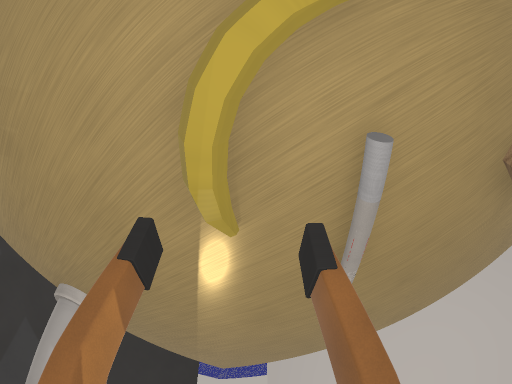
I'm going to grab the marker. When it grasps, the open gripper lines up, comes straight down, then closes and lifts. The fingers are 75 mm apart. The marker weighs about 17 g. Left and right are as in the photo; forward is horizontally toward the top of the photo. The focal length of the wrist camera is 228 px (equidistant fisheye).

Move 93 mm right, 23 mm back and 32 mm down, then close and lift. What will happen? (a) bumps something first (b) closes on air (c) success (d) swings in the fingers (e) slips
c
